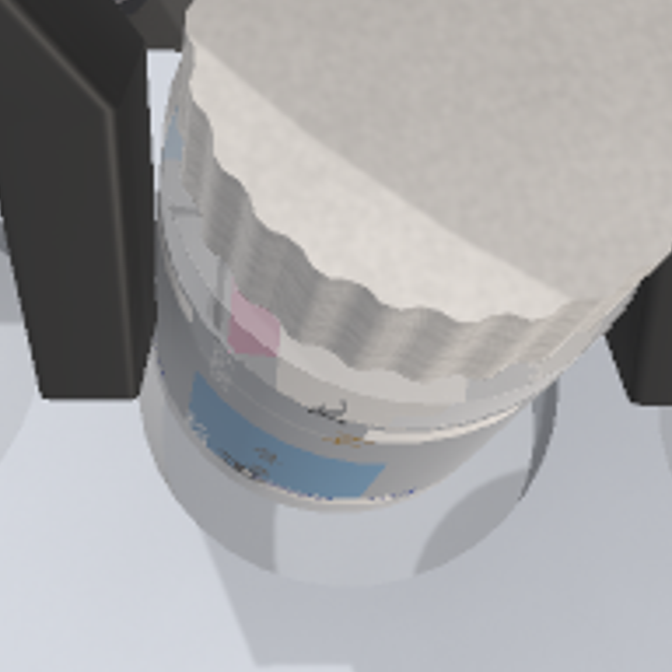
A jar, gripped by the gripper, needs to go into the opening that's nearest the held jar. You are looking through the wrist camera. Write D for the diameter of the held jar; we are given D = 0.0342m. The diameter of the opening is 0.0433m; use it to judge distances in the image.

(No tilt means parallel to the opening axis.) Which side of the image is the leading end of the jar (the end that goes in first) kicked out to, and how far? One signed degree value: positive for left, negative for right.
8.9°
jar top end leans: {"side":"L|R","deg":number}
{"side":"R","deg":8.9}
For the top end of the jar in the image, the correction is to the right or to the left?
left
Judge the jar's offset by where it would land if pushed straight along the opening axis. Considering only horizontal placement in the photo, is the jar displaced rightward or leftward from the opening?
It's displaced leftward.
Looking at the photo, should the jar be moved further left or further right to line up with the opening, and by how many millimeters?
Further right, 2 mm
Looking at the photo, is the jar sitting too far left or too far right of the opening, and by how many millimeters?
Too far left, 2 mm
